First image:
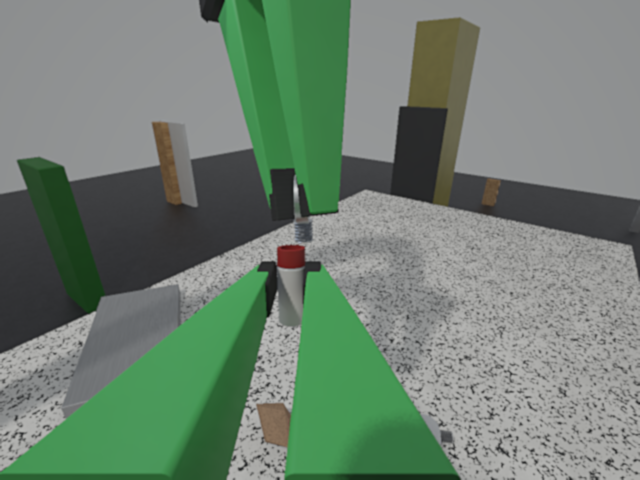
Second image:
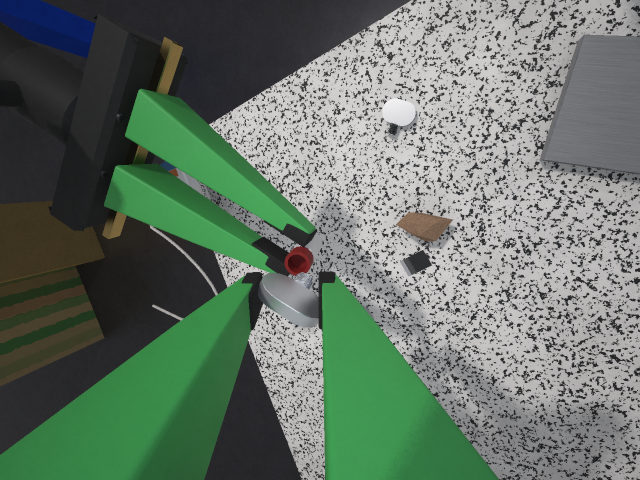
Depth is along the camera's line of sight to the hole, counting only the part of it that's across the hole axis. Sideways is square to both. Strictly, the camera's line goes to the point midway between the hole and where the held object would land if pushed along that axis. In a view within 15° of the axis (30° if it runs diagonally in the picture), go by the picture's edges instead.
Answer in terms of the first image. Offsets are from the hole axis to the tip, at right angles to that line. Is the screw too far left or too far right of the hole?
right

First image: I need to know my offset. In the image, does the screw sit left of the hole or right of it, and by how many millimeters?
Right of it, 6 mm

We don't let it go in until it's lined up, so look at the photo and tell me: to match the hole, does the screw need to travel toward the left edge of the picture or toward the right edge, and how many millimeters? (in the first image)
Toward the left edge, 6 mm

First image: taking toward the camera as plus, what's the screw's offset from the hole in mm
-7 mm

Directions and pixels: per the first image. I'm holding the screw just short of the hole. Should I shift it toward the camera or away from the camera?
I should shift it toward the camera.
